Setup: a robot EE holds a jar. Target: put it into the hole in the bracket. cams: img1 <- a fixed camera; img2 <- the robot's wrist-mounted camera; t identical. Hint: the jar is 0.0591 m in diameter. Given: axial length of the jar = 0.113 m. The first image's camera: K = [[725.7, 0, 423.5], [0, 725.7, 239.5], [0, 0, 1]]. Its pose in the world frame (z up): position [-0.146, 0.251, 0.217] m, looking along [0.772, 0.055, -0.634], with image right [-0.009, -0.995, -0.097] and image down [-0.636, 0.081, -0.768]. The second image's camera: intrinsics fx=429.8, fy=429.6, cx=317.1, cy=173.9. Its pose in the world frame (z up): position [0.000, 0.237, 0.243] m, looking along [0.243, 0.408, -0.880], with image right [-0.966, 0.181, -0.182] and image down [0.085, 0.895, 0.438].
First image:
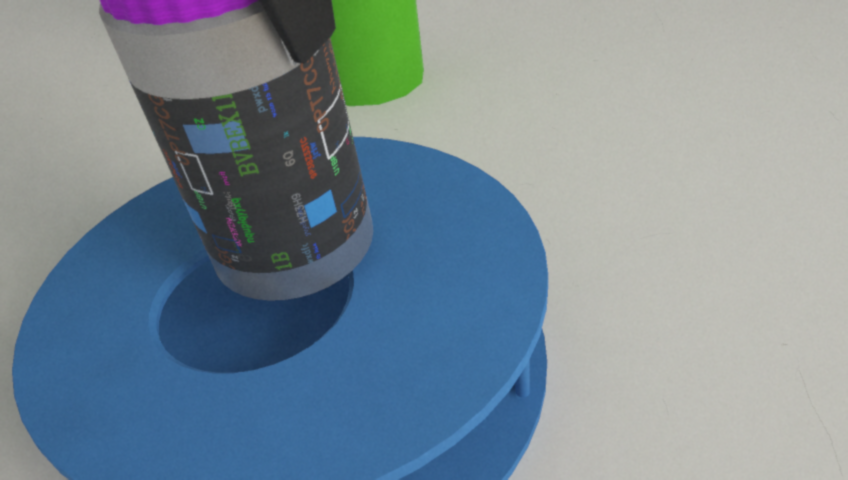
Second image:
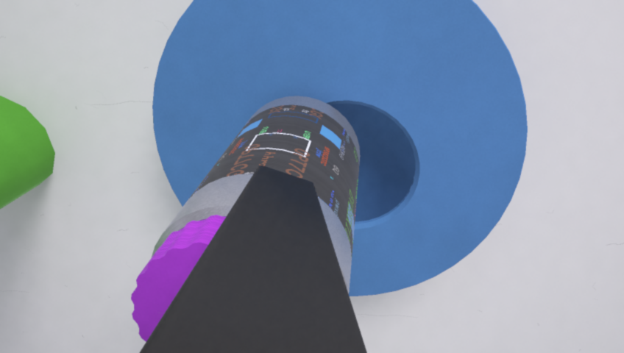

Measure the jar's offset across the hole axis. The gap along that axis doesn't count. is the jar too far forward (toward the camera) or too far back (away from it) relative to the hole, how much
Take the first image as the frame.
too far back, 15.5 mm
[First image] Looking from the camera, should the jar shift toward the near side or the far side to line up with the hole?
Near side
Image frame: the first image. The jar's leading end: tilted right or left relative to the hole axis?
Right
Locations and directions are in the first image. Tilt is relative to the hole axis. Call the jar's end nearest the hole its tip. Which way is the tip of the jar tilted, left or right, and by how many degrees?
Right, 3 degrees
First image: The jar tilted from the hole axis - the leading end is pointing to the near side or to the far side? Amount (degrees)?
3 degrees to the far side
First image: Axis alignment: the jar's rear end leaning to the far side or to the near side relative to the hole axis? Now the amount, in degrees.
3 degrees to the near side
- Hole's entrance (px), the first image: (252, 293)
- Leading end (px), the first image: (294, 244)
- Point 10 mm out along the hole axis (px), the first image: (245, 272)
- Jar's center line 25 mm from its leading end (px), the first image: (277, 191)
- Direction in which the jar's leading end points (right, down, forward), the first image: [0.12, 0.73, 0.68]
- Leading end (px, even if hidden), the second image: (300, 152)
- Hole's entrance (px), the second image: (347, 169)
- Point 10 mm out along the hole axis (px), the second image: (344, 178)
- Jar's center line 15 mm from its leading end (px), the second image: (295, 165)
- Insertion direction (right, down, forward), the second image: [0.18, -0.44, 0.88]
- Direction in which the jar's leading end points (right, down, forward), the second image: [0.12, -0.46, 0.88]
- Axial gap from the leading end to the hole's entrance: 3.6 mm
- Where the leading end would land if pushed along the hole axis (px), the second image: (302, 149)
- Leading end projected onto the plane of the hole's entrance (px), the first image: (296, 251)
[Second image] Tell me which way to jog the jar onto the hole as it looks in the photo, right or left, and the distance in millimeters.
Right, 24.7 millimeters
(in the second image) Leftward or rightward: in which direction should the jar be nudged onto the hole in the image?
Rightward
